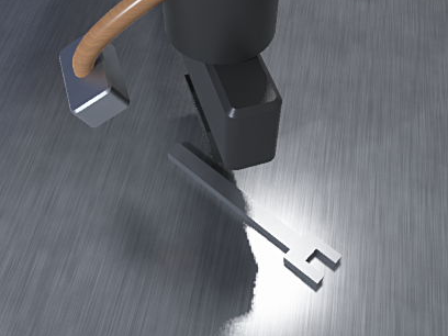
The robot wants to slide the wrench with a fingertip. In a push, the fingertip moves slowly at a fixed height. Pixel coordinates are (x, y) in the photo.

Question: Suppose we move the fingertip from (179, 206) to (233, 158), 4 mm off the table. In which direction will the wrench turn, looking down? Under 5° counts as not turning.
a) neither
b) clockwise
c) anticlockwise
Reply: b
